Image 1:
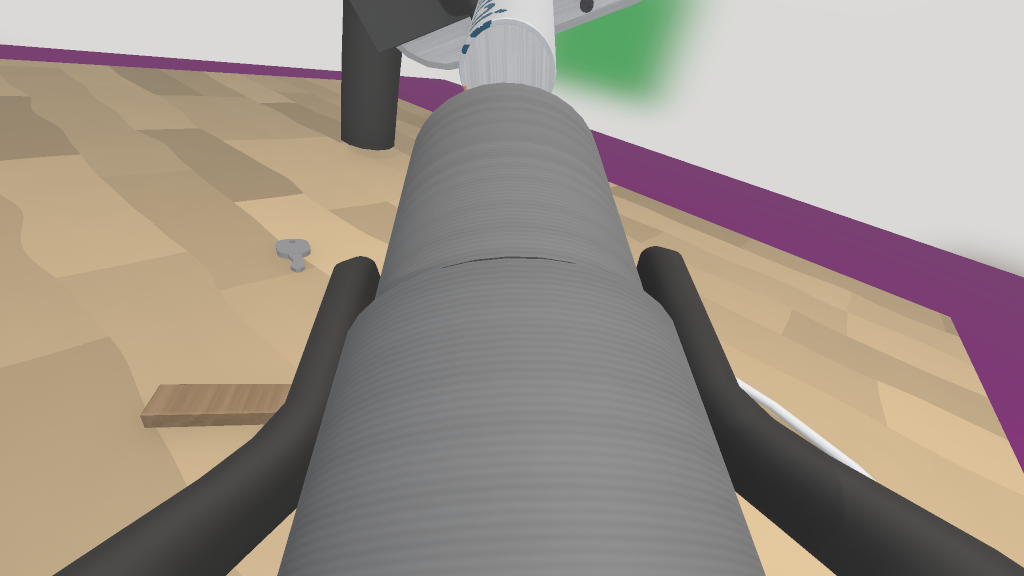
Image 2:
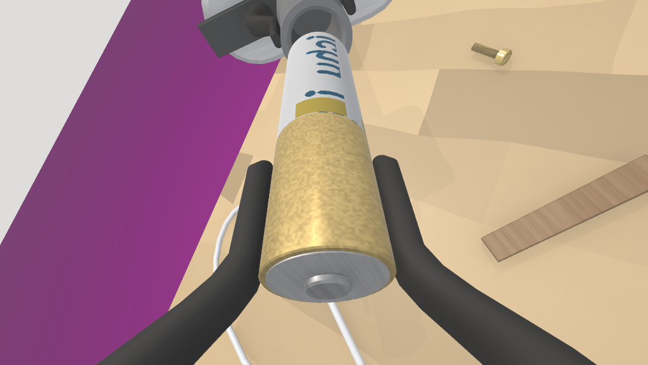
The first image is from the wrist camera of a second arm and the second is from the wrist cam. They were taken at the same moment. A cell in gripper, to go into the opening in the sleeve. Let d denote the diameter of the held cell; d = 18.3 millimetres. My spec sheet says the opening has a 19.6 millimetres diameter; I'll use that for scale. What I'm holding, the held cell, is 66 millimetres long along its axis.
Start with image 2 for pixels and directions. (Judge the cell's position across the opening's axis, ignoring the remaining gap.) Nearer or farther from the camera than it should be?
nearer
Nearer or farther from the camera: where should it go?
farther
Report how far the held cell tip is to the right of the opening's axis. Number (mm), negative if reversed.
-2
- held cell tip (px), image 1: (507, 73)
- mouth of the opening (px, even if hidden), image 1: (505, 178)
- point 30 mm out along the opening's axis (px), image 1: (502, 92)
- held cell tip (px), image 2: (318, 64)
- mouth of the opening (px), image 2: (316, 40)
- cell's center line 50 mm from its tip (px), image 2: (324, 194)
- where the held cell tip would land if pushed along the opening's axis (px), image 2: (310, 30)
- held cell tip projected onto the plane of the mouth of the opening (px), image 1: (512, 154)
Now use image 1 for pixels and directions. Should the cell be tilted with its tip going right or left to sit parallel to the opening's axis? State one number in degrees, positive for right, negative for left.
5
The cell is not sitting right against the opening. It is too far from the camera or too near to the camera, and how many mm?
Too near to the camera, by 4 mm.
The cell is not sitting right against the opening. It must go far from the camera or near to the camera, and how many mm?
Far from the camera, by 4 mm.
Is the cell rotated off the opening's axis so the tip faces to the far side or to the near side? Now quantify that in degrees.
far side, 1 degree
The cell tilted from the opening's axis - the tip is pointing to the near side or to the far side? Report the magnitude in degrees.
far side, 1 degree
